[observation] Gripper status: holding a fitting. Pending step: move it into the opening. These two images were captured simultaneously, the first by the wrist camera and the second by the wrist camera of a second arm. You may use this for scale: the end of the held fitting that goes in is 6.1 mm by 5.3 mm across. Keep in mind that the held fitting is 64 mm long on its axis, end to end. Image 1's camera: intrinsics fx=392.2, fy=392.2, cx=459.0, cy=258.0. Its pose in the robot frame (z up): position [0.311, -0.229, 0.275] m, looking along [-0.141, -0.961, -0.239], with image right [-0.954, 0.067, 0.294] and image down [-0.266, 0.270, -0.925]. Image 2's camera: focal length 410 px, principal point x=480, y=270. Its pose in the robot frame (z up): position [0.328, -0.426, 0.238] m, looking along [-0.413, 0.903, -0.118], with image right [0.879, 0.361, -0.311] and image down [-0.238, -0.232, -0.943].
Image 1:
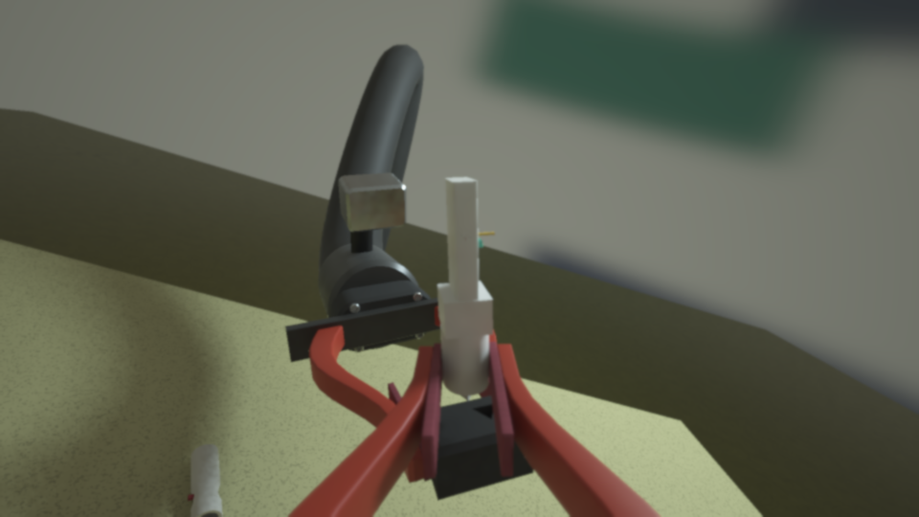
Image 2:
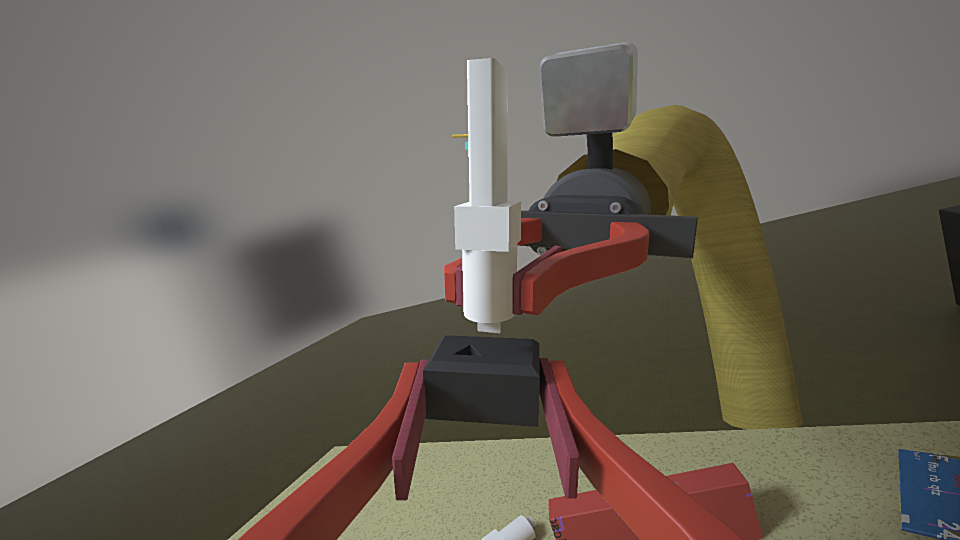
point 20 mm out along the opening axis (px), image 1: x=485, y=352
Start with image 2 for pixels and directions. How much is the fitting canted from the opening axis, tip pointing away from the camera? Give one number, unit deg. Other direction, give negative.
0
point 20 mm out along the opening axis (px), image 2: x=466, y=280
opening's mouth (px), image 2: x=468, y=351
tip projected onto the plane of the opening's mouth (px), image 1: x=466, y=413
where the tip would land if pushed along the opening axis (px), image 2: x=490, y=353
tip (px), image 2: x=490, y=329
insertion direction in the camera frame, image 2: [0.01, 0.97, 0.24]
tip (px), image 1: x=466, y=394
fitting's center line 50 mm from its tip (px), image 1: x=461, y=231
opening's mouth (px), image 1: x=486, y=410
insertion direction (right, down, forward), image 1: [0.03, 0.96, 0.27]
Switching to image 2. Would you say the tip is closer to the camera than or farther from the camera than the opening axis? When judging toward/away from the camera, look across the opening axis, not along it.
closer
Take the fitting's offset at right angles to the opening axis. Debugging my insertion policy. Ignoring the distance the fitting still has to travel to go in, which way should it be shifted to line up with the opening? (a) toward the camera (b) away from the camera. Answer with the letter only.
b
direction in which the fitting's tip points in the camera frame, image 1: [0.03, 0.96, 0.27]
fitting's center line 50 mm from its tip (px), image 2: x=489, y=130
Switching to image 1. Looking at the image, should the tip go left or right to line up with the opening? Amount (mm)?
right, 6 mm
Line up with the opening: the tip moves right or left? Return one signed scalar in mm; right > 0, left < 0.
6
